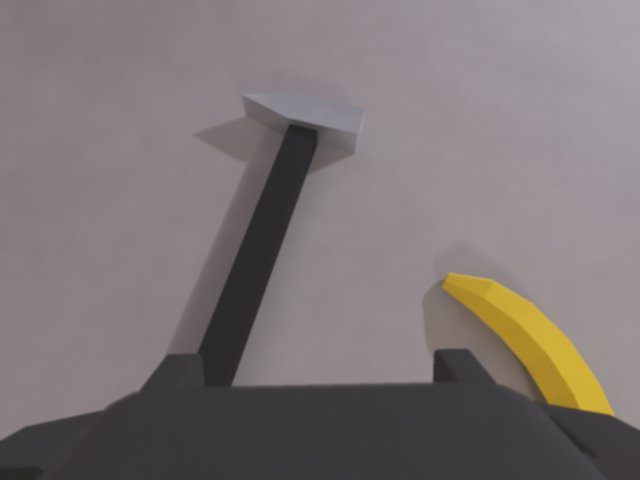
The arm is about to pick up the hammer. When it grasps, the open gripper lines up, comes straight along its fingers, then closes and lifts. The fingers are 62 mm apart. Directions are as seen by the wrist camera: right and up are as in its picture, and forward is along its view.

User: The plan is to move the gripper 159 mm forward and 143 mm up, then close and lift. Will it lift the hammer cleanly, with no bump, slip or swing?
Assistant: No.

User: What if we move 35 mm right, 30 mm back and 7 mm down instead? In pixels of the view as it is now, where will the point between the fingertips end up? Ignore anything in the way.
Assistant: [493, 459]

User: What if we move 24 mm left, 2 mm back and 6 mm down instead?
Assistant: [227, 398]

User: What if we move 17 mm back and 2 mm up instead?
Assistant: [318, 392]
